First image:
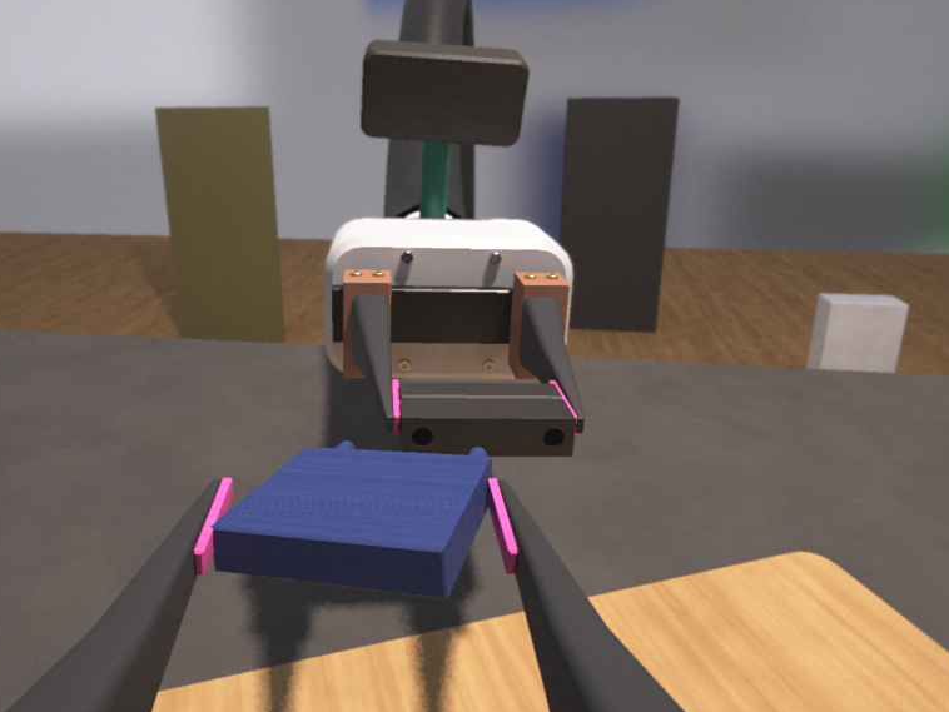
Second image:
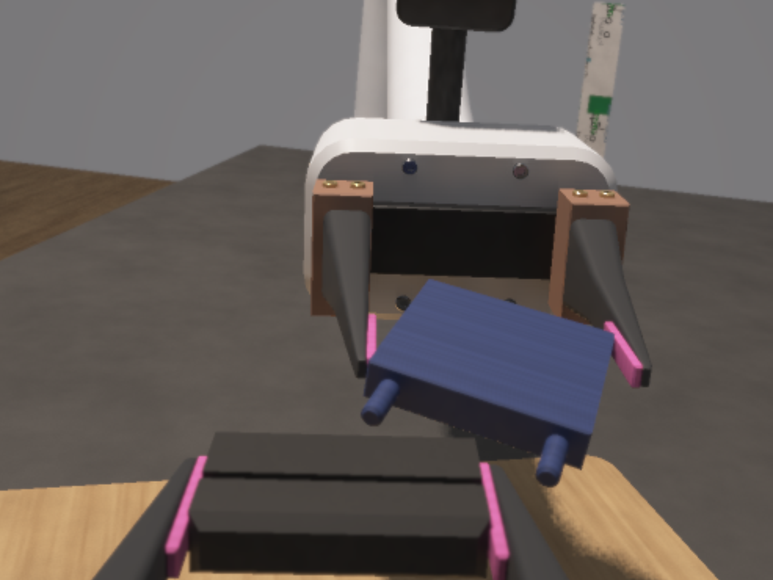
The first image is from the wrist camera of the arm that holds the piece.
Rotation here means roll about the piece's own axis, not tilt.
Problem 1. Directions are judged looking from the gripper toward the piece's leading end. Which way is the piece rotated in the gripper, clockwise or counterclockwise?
Counterclockwise
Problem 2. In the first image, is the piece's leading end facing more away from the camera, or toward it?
Away
